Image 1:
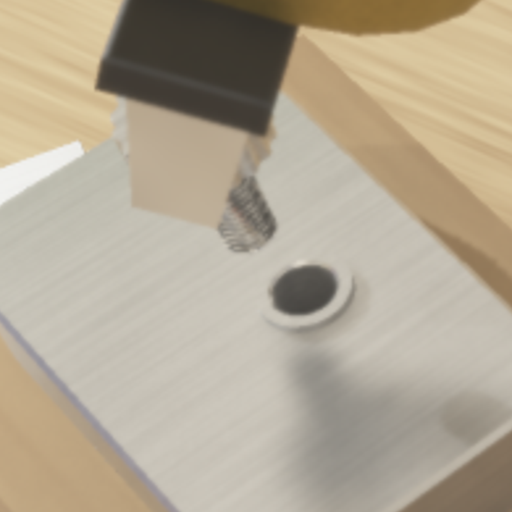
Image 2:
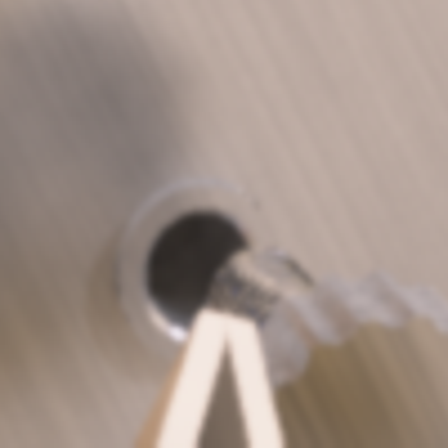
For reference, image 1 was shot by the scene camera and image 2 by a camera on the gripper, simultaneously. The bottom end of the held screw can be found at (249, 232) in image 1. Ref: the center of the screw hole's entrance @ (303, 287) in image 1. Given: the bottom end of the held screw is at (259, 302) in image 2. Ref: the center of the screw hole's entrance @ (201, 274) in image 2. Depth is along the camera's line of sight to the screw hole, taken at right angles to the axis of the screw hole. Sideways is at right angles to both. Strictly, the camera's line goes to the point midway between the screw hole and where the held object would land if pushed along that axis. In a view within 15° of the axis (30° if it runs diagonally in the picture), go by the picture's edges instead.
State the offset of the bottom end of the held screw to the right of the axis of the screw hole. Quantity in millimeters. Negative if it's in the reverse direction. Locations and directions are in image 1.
-3.5
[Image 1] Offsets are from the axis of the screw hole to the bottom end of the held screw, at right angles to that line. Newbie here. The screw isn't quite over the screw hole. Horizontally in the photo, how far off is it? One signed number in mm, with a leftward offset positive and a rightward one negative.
+3.5 mm
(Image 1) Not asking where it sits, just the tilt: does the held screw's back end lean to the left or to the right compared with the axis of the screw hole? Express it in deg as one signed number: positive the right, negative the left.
-1
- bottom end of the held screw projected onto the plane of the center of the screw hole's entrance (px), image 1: (278, 294)
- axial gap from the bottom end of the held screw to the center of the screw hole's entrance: 14.9 mm
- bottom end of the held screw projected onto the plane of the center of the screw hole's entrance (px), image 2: (199, 228)
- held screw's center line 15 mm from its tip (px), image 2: (326, 394)
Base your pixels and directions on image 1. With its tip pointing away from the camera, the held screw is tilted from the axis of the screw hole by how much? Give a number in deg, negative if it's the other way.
2
